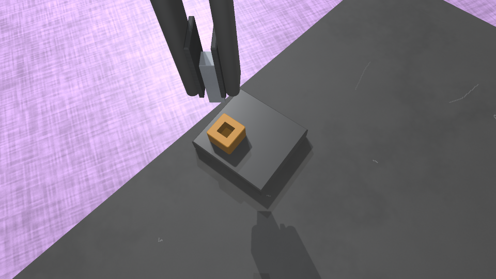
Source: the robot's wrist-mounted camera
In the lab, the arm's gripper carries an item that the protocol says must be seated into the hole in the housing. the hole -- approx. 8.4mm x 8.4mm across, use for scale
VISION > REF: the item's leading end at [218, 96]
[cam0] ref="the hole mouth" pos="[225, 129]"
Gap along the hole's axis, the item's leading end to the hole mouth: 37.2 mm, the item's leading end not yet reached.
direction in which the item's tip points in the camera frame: [0.04, 0.44, 0.90]
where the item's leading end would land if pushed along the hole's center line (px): [225, 129]
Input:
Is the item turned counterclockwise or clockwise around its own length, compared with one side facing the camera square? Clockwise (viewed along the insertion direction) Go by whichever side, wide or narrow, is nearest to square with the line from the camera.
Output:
clockwise
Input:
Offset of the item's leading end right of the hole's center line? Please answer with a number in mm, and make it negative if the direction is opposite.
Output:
0
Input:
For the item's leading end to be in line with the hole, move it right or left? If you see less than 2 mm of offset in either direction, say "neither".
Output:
neither
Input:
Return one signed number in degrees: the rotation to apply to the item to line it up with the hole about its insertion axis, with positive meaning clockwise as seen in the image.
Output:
35
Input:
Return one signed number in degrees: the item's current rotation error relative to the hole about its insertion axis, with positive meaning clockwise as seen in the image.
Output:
-35
